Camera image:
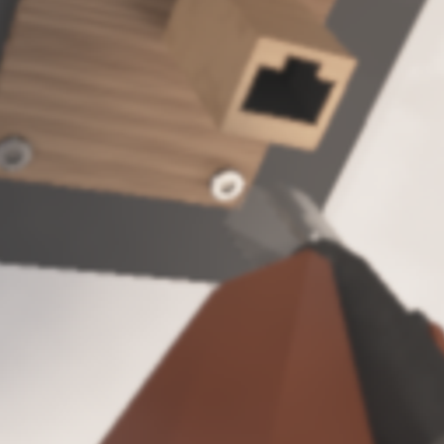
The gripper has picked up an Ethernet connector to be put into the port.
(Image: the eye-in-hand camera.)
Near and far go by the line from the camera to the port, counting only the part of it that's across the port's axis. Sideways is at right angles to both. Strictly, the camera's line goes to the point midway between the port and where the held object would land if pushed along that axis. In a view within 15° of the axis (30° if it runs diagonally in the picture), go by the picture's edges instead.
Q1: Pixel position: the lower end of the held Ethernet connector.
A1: (267, 219)
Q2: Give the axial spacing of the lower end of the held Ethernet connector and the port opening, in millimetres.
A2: 9.3
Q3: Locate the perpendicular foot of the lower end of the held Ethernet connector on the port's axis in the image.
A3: (314, 130)
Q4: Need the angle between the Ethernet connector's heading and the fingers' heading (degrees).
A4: 36
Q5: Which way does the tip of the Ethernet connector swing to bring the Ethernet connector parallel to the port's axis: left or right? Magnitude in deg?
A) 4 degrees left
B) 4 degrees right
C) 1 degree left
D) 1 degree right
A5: B
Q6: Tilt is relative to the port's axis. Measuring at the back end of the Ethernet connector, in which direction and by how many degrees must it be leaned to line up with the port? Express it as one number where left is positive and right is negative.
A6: +4°
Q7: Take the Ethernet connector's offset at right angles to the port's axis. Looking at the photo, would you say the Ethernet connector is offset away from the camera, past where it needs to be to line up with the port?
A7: Yes
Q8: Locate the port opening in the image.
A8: (288, 96)
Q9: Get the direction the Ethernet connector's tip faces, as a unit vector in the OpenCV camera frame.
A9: [-0.46, -0.62, 0.63]
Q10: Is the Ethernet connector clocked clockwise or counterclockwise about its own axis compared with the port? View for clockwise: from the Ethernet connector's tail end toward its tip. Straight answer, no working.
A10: Clockwise
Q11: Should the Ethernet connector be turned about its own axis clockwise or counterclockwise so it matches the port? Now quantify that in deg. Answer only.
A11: 20 degrees counterclockwise
